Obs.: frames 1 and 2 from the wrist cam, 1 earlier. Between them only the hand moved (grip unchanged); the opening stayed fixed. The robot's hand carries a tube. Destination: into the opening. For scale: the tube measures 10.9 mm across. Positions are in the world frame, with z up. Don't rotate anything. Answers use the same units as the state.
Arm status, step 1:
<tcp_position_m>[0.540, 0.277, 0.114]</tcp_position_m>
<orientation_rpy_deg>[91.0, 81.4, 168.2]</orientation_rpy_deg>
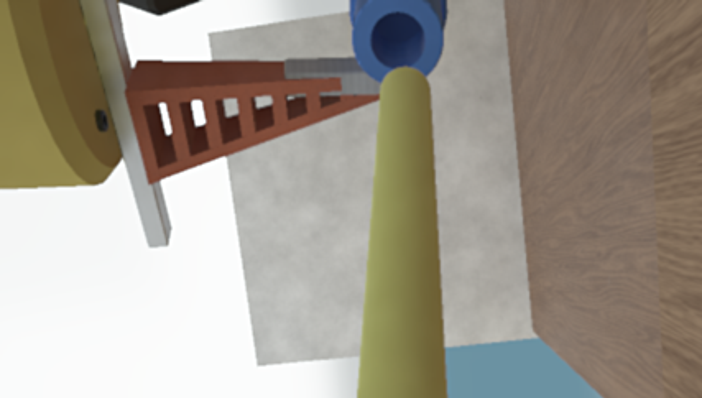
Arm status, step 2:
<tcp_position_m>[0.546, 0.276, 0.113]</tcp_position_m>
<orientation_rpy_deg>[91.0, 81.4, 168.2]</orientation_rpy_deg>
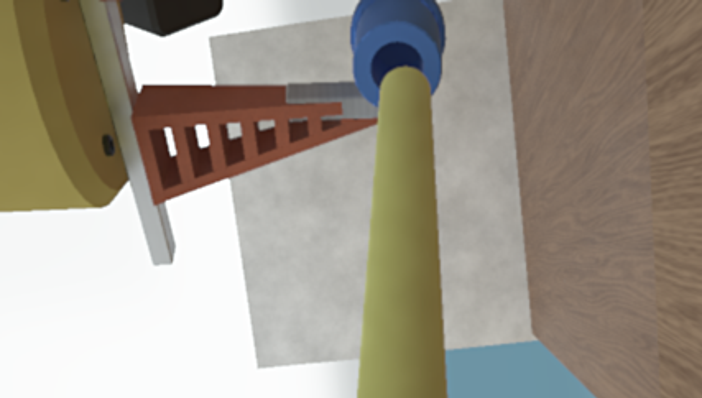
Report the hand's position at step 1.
[0.540, 0.277, 0.114]

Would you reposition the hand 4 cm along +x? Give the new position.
[0.586, 0.276, 0.113]
